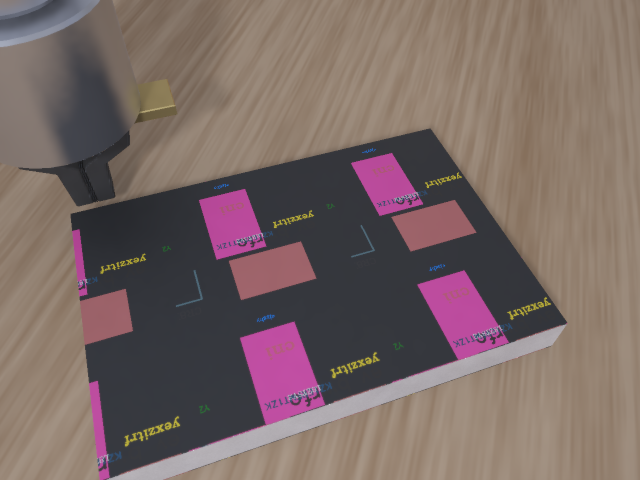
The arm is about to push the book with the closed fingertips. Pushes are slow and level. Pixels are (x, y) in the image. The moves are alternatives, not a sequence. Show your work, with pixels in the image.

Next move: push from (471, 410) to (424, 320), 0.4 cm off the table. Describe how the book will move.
Center of mass: (302, 277)
Looking along the push, its line passes 4.8 cm right of the center of mass.
Pushing on the right turns it counterclockwise.
Answer: It slides, and turns counterclockwise by about 10° (seen from above).

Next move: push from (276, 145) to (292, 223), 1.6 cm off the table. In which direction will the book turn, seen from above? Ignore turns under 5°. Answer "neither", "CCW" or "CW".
Center of mass: (302, 277)
The line of the push goes through the center of mass.
That leaves almost no lever to turn it.
Answer: neither

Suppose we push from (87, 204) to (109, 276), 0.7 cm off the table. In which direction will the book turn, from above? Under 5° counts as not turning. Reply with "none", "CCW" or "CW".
Center of mass: (302, 277)
Looking along the push, its line passes 8.5 cm right of the center of mass.
Pushing on the right turns it counterclockwise.
Answer: CCW

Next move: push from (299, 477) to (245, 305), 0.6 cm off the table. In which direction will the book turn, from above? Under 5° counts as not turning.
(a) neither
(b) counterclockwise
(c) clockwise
Center of mass: (302, 277)
Looking along the push, its line passes 3.0 cm left of the center of mass.
Pushing on the left turns it clockwise.
Answer: c

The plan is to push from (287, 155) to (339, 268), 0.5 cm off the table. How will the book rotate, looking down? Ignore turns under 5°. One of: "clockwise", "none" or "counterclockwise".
Center of mass: (302, 277)
Looking along the push, its line passes 2.0 cm left of the center of mass.
Pushing on the left turns it clockwise.
Answer: clockwise

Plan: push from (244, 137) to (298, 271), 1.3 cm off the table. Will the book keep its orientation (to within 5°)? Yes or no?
Center of mass: (302, 277)
Looking along the push, its line passes 0.1 cm right of the center of mass.
That leaves almost no lever to turn it.
Answer: Yes
